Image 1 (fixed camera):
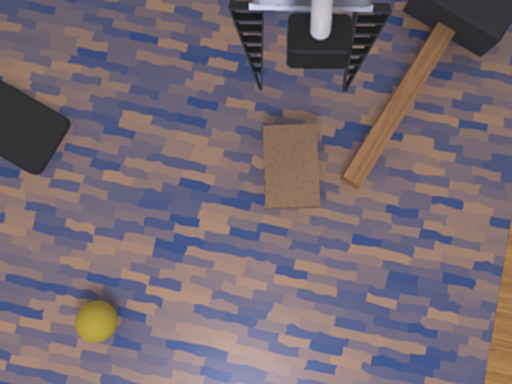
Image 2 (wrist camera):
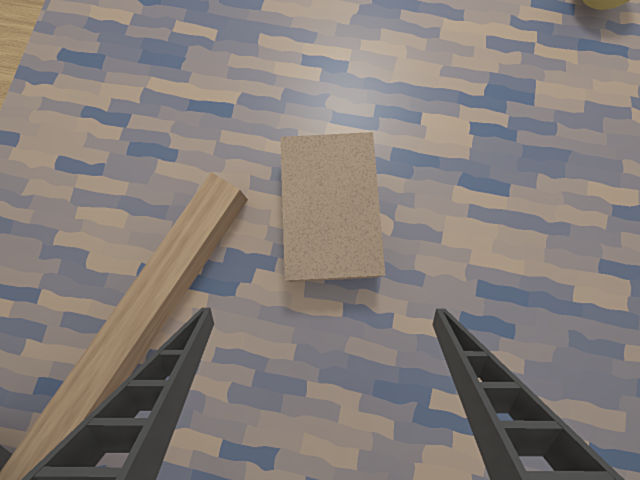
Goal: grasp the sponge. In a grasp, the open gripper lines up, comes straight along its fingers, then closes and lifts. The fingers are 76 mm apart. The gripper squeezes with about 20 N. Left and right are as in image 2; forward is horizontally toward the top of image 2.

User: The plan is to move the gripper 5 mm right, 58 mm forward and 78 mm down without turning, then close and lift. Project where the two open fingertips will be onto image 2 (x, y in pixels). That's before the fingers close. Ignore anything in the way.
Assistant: (270, 212) and (392, 212)

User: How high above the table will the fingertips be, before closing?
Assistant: 20 mm

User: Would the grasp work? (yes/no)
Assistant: yes

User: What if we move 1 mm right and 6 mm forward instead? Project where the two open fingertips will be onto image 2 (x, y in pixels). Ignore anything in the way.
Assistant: (217, 296) and (436, 297)

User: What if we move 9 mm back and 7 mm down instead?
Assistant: (217, 339) and (429, 340)

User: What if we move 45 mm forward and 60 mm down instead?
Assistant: (254, 225) and (390, 225)

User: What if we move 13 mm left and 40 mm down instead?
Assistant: (214, 309) and (376, 310)
